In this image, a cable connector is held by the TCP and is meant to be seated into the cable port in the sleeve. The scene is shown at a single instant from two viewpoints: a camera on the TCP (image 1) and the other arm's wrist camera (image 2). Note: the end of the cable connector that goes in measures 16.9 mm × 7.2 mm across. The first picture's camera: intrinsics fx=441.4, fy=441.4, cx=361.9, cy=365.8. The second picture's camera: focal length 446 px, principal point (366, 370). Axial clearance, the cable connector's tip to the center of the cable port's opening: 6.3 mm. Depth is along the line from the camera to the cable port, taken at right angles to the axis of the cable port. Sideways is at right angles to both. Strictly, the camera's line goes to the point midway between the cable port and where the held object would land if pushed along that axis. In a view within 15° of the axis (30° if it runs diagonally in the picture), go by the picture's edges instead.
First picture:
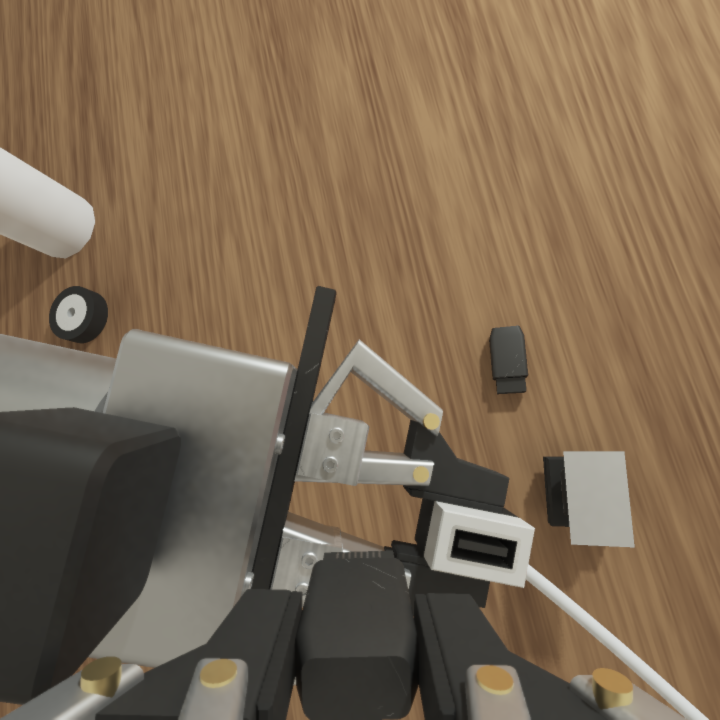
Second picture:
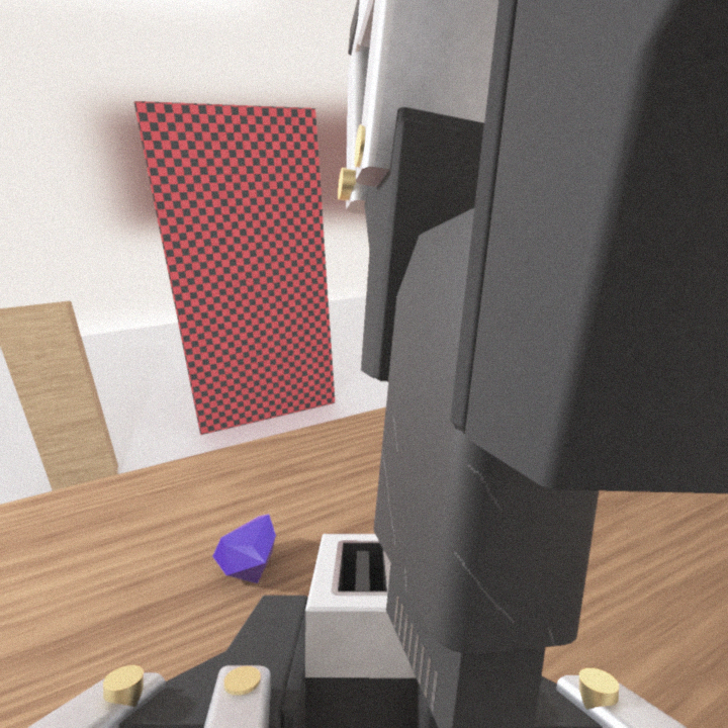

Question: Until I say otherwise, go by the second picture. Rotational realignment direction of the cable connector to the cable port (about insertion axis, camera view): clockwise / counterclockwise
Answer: clockwise
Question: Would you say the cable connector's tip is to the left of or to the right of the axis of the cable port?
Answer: Right
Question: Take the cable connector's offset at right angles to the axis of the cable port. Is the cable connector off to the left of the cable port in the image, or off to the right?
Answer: It's off to the right.
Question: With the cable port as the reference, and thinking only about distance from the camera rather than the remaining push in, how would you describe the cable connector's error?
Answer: Closer to the camera than the target
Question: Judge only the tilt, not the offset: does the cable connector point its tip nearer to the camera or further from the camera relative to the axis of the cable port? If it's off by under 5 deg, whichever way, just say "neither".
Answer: neither
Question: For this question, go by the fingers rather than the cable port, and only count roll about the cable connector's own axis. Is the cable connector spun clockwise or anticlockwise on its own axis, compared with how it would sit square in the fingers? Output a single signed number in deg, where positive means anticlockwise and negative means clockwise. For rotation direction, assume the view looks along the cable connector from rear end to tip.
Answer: 3
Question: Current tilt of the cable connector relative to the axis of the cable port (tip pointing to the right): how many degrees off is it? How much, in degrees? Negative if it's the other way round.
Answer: -5
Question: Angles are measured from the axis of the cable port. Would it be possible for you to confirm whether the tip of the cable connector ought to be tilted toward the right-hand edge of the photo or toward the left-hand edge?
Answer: It ought to be tilted toward the right-hand edge.
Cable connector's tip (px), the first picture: (359, 565)
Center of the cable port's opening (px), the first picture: (484, 549)
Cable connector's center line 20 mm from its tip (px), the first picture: (358, 611)
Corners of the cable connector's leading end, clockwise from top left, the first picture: (324, 551), (393, 550), (393, 579), (325, 581)
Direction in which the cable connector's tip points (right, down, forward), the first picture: [0.00, -0.01, 1.00]
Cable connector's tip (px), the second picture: (446, 665)
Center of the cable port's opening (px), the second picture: (362, 564)
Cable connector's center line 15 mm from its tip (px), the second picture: (464, 515)
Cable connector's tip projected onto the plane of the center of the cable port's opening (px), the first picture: (357, 556)
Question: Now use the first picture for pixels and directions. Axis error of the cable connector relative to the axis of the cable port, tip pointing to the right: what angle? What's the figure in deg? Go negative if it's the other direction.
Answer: 5
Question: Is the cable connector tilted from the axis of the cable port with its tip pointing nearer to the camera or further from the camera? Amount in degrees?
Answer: 2 deg nearer
